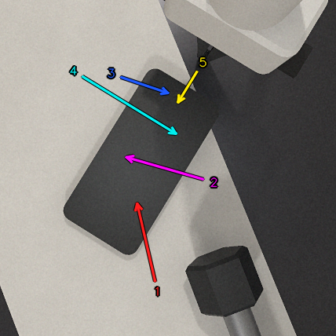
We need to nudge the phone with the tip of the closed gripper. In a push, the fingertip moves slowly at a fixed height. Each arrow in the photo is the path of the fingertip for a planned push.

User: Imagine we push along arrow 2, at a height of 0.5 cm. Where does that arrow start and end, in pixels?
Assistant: From (203, 179) to (126, 157)

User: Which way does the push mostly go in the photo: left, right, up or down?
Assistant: left

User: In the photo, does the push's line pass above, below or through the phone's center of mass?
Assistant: Through it

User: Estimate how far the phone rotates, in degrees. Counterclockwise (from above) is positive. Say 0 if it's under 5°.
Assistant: 0
